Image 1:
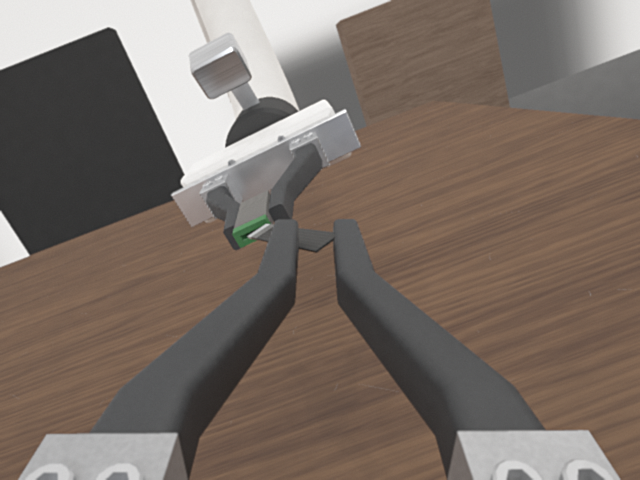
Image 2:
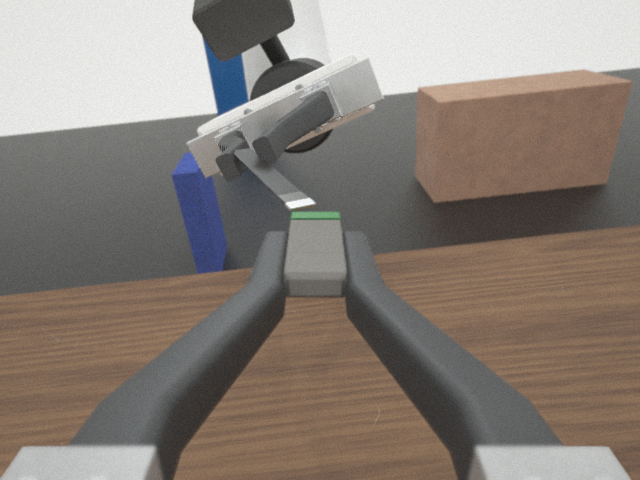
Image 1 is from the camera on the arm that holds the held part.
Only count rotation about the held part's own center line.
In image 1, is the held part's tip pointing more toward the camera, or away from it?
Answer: away
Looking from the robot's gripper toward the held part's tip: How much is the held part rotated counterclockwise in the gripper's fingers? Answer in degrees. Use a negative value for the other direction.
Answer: 30.5
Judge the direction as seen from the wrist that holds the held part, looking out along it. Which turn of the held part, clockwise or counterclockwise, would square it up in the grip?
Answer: clockwise
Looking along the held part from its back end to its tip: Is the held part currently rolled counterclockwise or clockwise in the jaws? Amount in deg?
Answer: 30.5° counterclockwise
